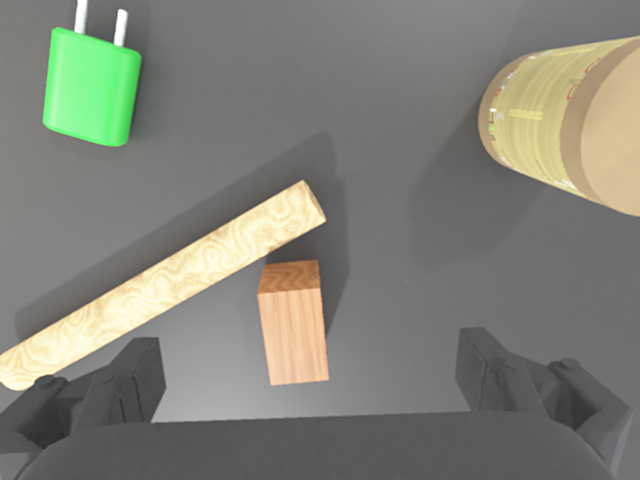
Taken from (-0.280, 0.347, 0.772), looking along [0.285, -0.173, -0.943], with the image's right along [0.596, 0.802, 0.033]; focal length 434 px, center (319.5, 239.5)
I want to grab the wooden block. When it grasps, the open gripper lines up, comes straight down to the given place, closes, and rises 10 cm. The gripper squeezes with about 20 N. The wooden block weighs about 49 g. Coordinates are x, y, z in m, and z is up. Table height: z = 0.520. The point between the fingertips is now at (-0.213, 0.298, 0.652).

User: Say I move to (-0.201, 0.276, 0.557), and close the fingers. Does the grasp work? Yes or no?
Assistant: Yes

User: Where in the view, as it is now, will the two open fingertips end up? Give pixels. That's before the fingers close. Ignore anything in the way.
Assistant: (202, 293) and (376, 288)

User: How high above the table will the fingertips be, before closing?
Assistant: 0.037 m

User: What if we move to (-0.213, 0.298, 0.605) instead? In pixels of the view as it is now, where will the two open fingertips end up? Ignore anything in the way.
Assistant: (197, 296) and (420, 290)

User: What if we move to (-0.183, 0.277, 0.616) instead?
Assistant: (201, 384) and (422, 377)

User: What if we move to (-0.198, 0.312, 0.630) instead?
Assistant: (238, 335) and (490, 327)

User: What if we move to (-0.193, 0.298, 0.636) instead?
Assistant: (215, 373) and (470, 365)

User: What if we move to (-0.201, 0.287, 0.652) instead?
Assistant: (163, 403) and (446, 394)

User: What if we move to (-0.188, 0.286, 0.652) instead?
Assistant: (186, 431) and (461, 421)
